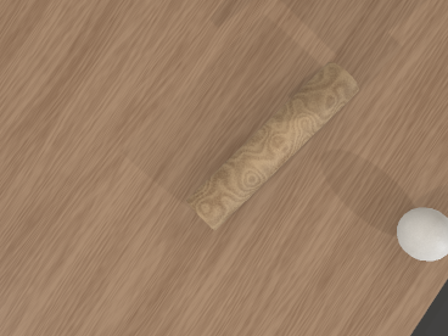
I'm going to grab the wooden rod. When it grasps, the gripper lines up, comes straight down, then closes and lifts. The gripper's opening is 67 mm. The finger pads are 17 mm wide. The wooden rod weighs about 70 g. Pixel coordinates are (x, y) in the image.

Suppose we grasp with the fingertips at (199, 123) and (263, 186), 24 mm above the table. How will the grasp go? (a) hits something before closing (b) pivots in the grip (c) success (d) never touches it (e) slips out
e
